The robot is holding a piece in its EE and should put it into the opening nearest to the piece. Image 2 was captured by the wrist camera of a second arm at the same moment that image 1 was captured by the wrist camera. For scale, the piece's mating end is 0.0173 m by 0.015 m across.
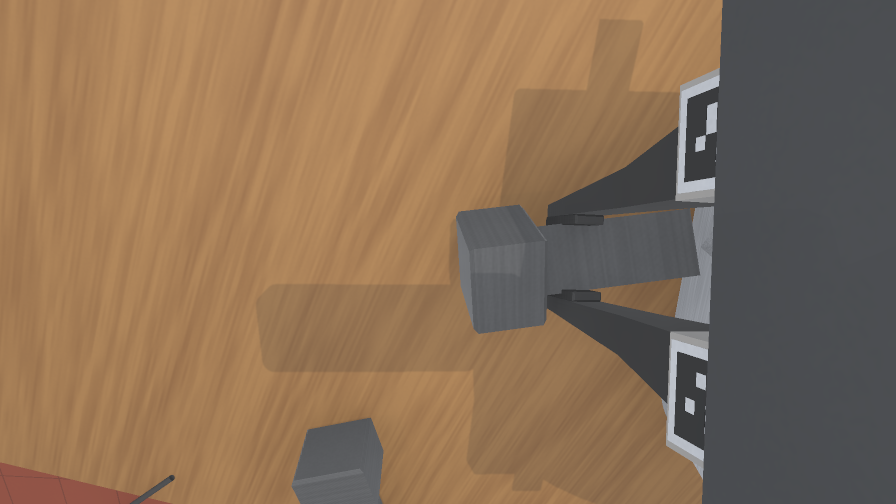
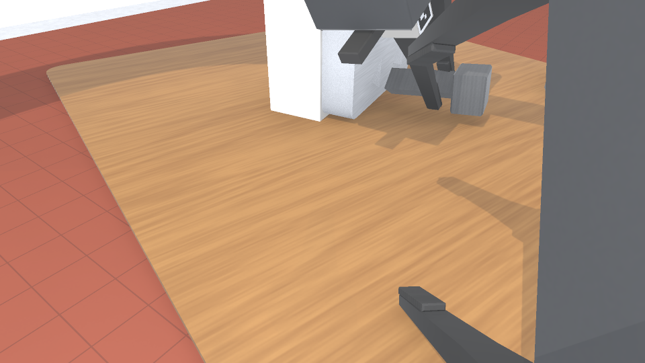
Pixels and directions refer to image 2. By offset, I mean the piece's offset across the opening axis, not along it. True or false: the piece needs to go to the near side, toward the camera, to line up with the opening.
True
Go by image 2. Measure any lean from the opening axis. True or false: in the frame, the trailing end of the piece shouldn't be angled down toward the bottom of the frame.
False
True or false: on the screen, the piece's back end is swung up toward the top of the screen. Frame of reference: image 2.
True
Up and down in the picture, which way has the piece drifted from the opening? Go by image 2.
Down
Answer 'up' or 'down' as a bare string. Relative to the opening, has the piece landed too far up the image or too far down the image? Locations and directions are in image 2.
down
